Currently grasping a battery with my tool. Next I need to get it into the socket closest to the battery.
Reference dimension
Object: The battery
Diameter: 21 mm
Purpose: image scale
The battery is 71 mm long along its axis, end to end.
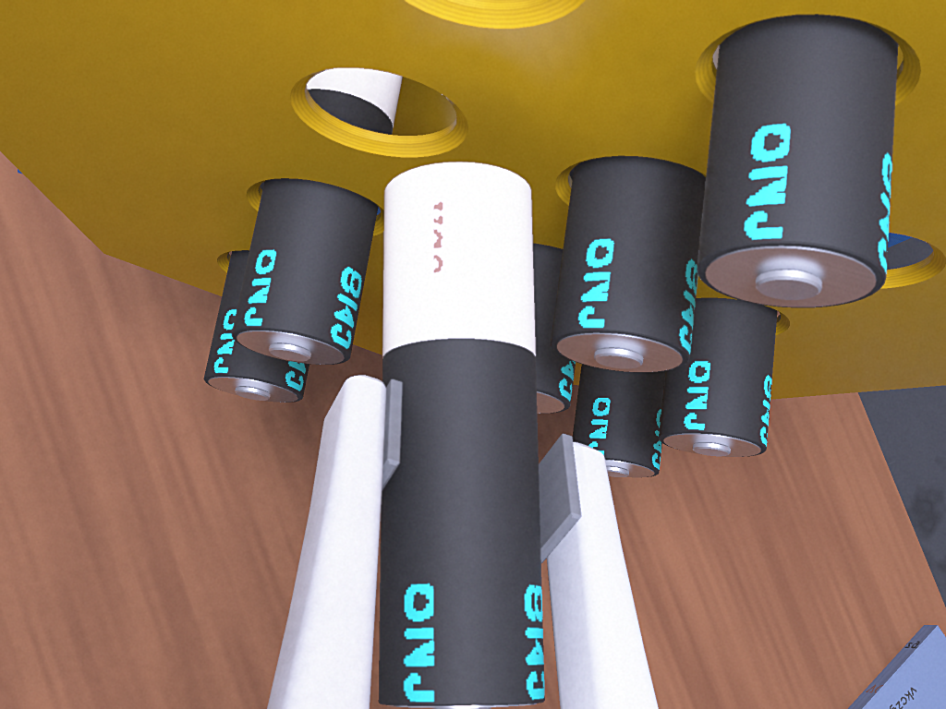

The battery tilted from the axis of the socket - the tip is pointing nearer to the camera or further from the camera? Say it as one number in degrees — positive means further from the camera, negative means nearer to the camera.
1.2
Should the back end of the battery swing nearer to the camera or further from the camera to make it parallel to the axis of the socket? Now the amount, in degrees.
1.2 degrees further
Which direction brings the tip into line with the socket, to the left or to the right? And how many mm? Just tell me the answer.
13.1 mm left
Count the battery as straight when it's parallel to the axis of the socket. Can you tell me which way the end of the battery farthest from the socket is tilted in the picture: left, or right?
Right
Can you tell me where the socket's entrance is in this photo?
[379, 116]
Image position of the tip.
[458, 192]
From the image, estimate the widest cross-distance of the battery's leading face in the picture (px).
146
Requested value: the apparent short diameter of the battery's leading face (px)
60
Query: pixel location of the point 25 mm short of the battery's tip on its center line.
[459, 360]
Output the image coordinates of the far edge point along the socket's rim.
[376, 148]
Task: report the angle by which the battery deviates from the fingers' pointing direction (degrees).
31.7
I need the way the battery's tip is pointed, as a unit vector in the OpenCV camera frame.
[-0.01, -0.96, 0.27]
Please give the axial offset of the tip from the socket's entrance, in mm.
10.2
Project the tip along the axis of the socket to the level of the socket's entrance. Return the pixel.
[468, 128]
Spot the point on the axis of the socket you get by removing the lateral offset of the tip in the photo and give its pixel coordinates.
[367, 179]
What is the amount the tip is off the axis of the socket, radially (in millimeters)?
13.1
